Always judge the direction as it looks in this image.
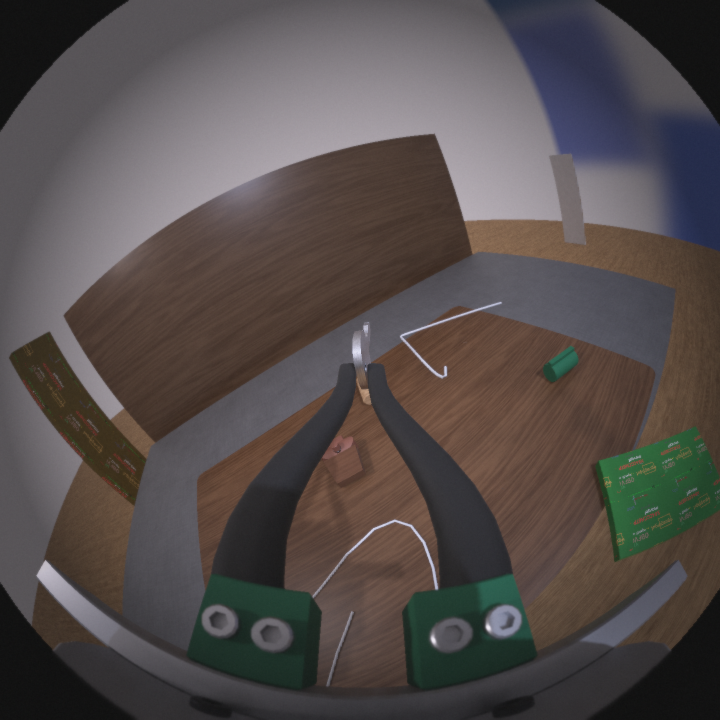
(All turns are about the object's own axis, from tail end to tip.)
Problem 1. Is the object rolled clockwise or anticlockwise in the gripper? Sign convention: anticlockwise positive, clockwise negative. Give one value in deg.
+11
